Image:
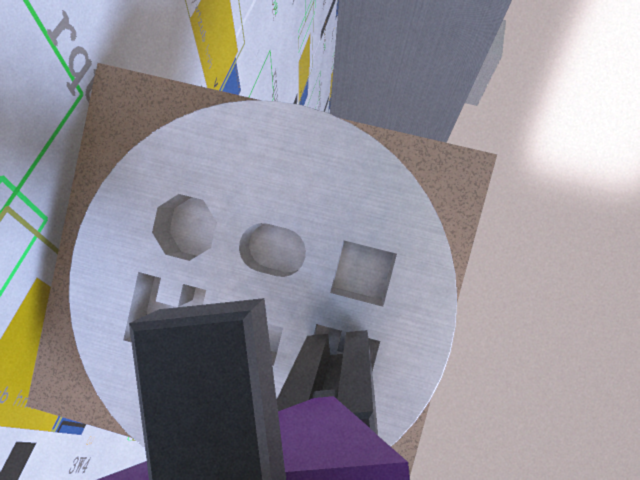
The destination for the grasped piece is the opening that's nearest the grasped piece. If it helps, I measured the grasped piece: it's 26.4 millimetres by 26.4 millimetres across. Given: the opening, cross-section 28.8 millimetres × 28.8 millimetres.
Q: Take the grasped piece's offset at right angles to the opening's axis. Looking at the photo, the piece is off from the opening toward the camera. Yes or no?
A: Yes
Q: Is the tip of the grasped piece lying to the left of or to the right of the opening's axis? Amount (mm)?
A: Right, 0.1 mm
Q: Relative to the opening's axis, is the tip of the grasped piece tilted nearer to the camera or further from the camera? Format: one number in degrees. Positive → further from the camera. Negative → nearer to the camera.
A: 1
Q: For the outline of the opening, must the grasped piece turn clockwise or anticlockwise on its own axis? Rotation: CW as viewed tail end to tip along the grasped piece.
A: Clockwise
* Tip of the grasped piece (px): (340, 362)
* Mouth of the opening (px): (340, 363)
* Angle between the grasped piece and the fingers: 2 deg
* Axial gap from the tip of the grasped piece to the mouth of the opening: 0.4 mm
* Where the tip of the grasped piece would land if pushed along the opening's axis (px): (340, 361)
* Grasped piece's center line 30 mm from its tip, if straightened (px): (336, 388)
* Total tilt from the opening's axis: 1 deg
